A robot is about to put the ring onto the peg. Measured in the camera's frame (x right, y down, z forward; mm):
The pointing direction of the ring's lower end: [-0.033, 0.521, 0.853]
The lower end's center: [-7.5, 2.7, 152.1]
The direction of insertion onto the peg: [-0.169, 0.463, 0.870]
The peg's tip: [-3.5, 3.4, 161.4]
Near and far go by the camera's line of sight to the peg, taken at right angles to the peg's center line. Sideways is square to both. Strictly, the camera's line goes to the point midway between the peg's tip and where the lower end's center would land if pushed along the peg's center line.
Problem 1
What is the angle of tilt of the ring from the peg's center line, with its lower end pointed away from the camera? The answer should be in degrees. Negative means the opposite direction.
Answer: -1
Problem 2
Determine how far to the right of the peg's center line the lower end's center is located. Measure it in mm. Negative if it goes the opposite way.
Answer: -4
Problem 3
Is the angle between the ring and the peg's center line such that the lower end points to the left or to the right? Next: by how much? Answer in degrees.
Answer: right, 8 degrees
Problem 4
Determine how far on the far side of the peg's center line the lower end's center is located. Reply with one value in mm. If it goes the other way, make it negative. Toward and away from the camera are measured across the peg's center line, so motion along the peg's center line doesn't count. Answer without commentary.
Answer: -5
